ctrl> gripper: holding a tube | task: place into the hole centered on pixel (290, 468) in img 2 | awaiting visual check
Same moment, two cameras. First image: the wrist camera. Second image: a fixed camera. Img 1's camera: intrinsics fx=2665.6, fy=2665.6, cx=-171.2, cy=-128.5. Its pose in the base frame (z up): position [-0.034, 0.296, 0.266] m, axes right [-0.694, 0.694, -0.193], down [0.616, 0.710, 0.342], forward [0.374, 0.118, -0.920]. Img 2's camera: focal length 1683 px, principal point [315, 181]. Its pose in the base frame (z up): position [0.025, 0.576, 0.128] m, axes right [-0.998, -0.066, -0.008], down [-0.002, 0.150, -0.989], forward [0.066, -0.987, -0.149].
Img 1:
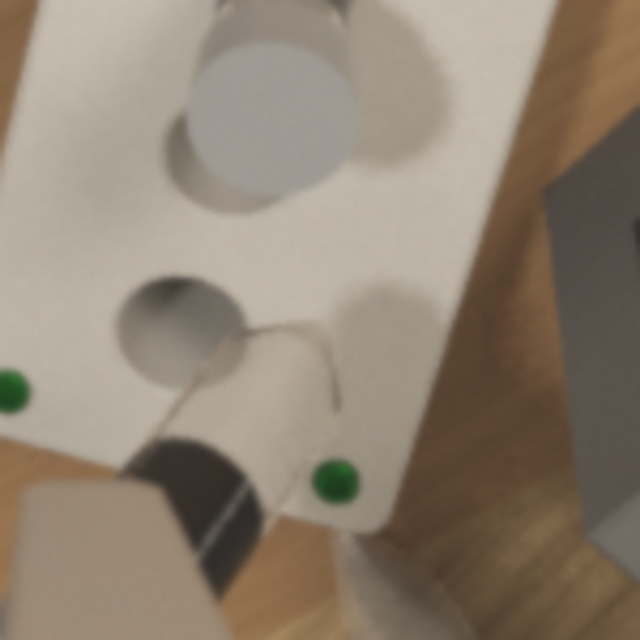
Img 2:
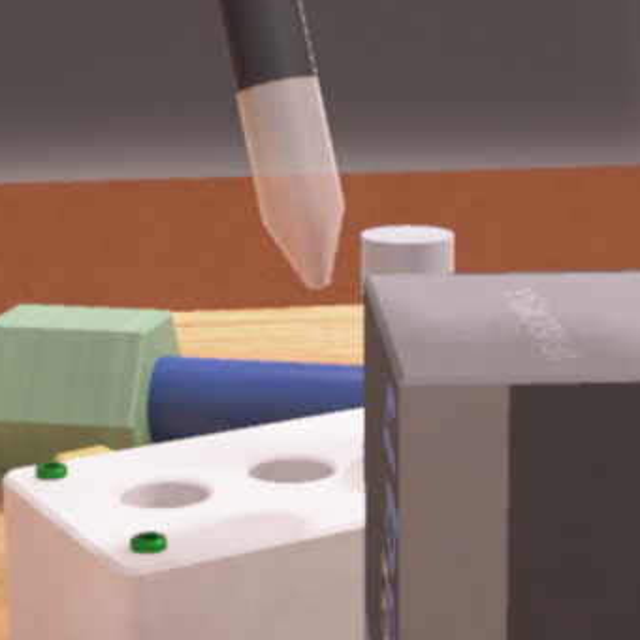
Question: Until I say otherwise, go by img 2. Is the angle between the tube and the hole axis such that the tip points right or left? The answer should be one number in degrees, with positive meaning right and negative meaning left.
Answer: +11
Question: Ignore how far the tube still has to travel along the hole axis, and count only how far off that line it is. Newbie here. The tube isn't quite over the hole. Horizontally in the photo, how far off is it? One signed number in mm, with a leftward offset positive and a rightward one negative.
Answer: -4 mm
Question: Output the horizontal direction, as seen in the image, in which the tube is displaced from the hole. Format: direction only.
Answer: right
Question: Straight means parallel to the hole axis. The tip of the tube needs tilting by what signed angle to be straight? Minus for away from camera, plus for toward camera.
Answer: -13°
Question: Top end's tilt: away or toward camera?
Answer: away
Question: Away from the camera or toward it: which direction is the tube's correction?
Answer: Away from the camera.
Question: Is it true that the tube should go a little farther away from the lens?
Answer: Yes
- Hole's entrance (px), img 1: [232, 158]
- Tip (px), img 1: [314, 334]
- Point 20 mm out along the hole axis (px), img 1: [218, 270]
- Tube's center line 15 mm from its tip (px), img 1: [246, 429]
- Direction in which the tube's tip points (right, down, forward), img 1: [0.48, -0.31, 0.82]
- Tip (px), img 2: [319, 287]
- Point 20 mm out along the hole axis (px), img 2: [289, 319]
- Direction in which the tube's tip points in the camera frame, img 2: [0.21, 0.98, -0.08]
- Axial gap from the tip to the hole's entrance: 26 mm
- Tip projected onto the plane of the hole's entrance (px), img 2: [320, 485]
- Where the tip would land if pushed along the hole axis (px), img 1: [322, 183]
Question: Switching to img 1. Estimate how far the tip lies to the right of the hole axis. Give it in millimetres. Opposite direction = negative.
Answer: +8
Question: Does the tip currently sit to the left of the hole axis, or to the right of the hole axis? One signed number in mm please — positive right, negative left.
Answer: +8
